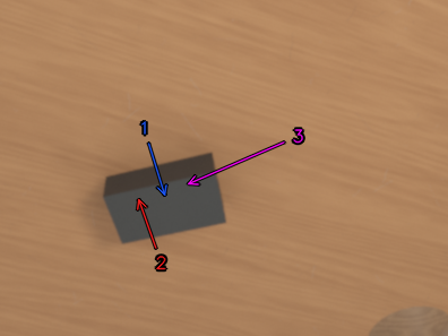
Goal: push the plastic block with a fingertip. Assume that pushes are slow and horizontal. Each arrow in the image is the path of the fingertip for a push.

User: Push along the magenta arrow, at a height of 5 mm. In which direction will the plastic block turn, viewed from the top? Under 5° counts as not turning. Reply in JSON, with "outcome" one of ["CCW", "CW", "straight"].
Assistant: {"outcome": "straight"}

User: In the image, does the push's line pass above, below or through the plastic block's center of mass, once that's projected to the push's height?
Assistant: Through it

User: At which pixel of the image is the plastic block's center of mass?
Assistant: [165, 199]

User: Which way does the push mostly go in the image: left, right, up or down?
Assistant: left
